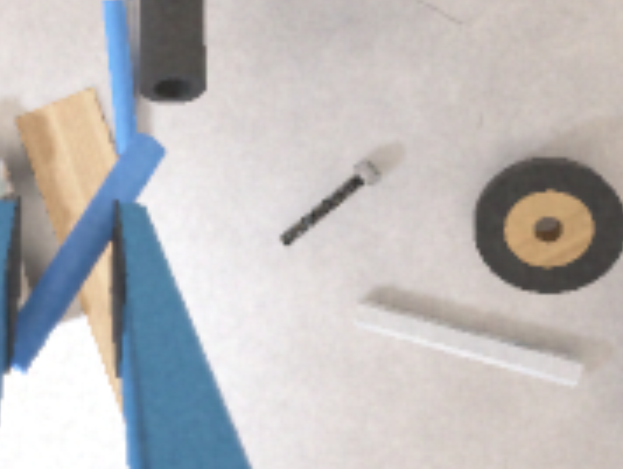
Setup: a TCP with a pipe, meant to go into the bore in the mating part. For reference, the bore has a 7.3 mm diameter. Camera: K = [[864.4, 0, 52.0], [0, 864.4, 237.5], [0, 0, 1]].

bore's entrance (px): (172,88)
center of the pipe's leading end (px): (149,144)
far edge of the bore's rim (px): (172,98)
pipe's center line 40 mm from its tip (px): (27,335)
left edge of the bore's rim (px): (152,89)
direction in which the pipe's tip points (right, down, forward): [0.53, -0.80, 0.28]
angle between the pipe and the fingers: 52.1 degrees
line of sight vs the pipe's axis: 65.0 degrees
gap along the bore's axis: 12.2 mm
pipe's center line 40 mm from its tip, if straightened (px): (150,373)
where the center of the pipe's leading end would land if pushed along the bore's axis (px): (149,81)
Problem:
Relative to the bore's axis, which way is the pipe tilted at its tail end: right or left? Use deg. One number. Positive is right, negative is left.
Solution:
-29.6
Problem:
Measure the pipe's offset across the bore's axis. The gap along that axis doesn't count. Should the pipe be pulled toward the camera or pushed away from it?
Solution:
pushed
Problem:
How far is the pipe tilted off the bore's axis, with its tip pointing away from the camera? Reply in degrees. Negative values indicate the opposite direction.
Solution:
5.6
